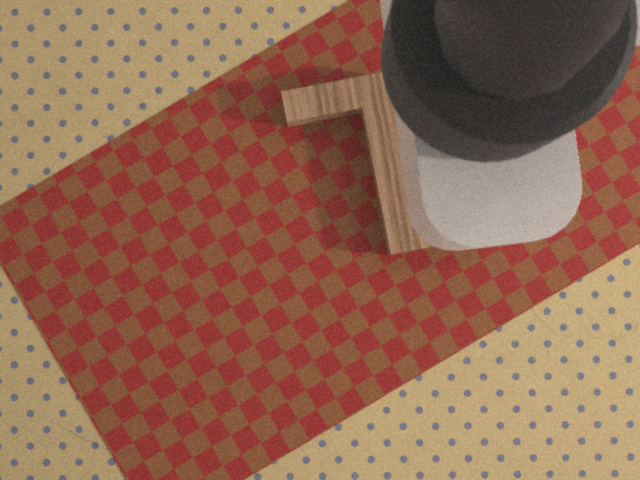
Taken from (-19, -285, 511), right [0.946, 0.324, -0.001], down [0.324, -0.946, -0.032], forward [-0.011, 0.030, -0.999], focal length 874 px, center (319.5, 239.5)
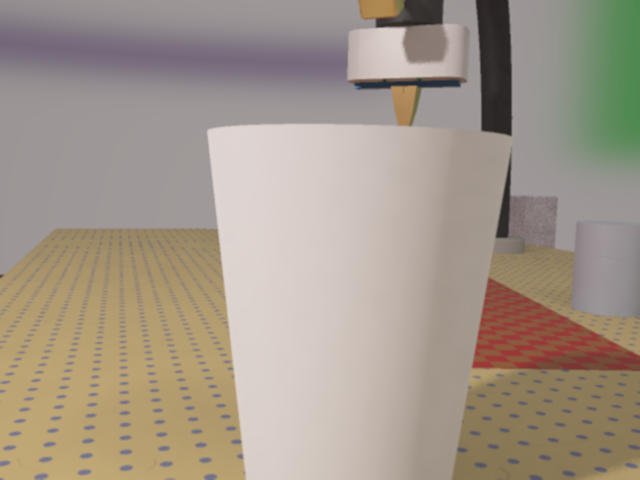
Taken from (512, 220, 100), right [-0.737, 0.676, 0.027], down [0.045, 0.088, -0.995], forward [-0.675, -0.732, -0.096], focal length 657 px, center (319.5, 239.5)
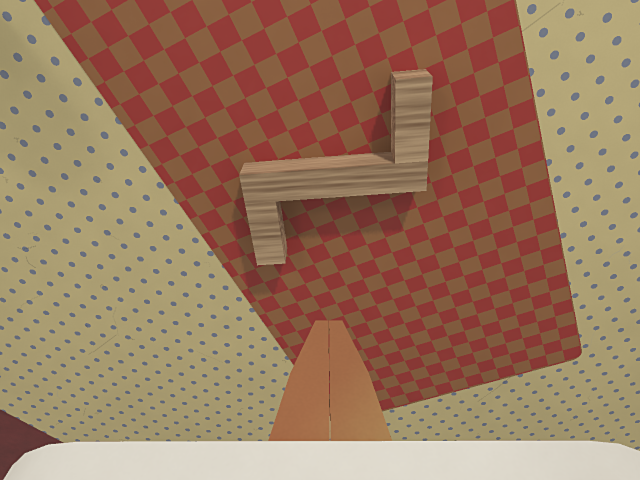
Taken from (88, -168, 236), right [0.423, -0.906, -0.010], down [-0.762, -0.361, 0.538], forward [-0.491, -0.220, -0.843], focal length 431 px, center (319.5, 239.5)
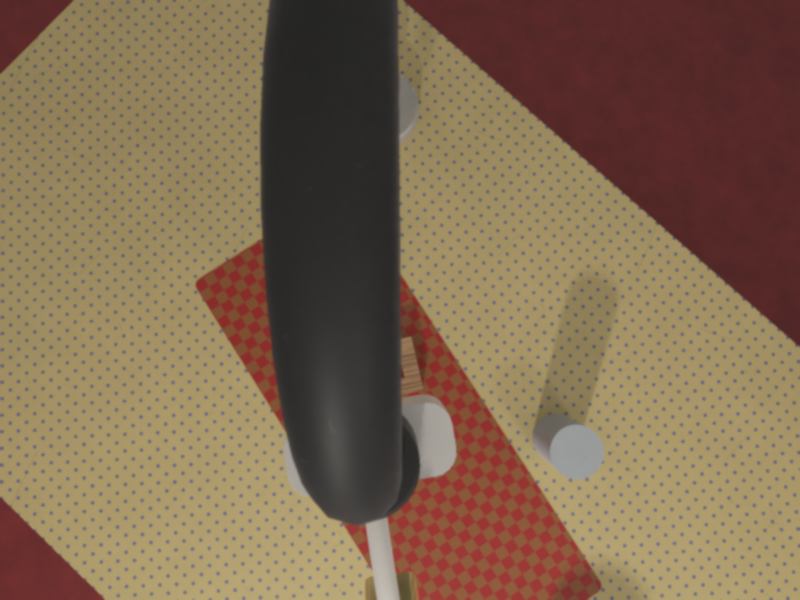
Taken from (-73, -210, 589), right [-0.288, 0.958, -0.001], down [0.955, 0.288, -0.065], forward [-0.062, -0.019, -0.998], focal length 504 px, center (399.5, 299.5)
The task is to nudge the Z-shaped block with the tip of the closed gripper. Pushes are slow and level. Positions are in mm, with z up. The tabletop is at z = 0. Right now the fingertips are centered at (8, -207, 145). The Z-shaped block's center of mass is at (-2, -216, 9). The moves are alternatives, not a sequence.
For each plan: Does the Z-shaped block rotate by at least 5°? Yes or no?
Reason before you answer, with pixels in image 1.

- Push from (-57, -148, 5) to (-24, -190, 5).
Center of mass: (387, 164)
Path: (335, 24) to (366, 109)
Looking along the push, its line passes 1 mm right of the center of mass.
That leaves almost no lever to turn it.
Answer: No

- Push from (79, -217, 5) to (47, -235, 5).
Center of mass: (387, 164)
Path: (518, 211) to (456, 223)
Looking along the push, its line passes 41 mm left of the center of mass.
Pushing on the left turns it clockwise.
Answer: Yes

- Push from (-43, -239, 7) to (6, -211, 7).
Center of mass: (387, 164)
Path: (307, 178) to (403, 160)
Looking along the push, its line passes 1 mm left of the center of mass.
That leaves almost no lever to turn it.
Answer: No

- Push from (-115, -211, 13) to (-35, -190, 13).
Center of mass: (387, 164)
Path: (204, 91) to (347, 102)
Looking along the push, its line passes 34 mm left of the center of mass.
Pushing on the left turns it clockwise.
Answer: Yes

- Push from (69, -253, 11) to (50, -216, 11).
Center of mass: (387, 164)
Path: (484, 265) to (472, 193)
Looking along the push, its line passes 45 mm right of the center of mass.
Pushing on the right turns it counterclockwise.
Answer: Yes

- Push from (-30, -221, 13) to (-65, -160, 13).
Center of mass: (387, 164)
Path: (339, 155) to (315, 35)
Looking along the push, its line passes 27 mm left of the center of mass.
Pushing on the left turns it clockwise.
Answer: Yes

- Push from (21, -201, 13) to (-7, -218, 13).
Center of mass: (387, 164)
Path: (434, 152) to (378, 163)
Looking along the push, its line passes 1 mm right of the center of mass.
That leaves almost no lever to turn it.
Answer: No

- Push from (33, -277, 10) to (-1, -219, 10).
Center of mass: (387, 164)
Path: (410, 283) to (388, 169)
The line of the push goes through the center of mass.
That leaves almost no lever to turn it.
Answer: No
